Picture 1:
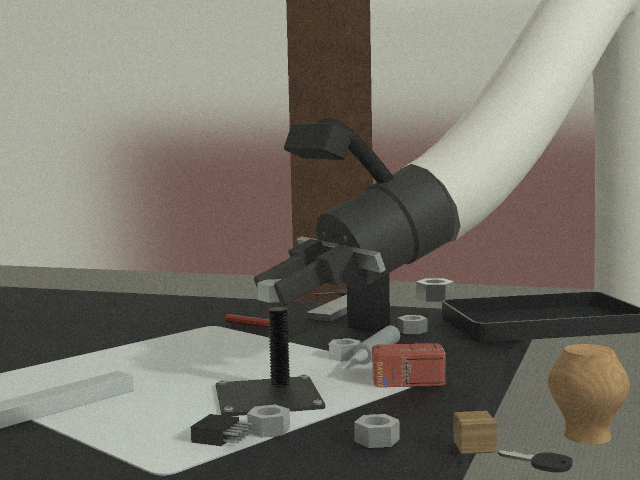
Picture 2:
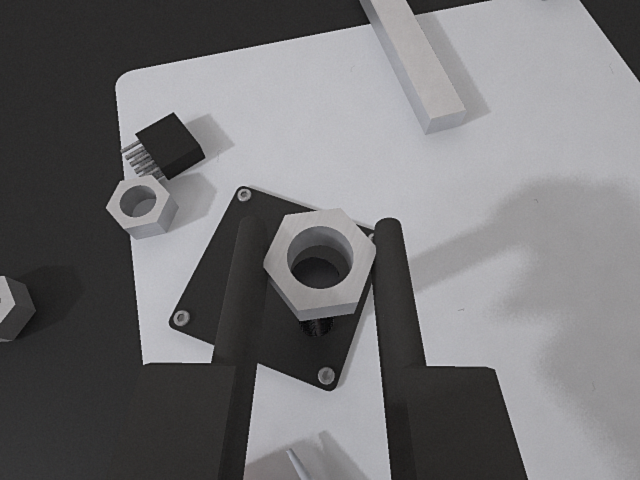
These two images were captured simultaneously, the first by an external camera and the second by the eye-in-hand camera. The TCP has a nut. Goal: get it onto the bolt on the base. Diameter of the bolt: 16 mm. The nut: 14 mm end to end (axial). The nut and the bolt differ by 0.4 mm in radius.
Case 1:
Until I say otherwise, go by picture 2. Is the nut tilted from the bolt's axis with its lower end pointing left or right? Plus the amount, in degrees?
0 deg

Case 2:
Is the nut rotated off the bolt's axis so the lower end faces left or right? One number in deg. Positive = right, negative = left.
0
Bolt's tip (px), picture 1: [278, 308]
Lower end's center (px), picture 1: [276, 299]
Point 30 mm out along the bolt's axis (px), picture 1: [276, 271]
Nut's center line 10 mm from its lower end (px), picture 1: [276, 286]
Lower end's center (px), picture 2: [320, 272]
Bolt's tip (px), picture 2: [314, 280]
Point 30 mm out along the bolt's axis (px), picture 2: [314, 243]
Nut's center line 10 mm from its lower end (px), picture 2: [320, 261]
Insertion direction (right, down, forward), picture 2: [0.00, 0.38, 0.93]
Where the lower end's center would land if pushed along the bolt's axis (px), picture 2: [319, 280]
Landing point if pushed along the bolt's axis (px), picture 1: [277, 308]

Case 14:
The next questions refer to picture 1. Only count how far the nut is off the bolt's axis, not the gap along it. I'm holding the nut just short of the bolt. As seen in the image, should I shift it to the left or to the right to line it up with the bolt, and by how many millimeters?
To the right, 0.7 mm
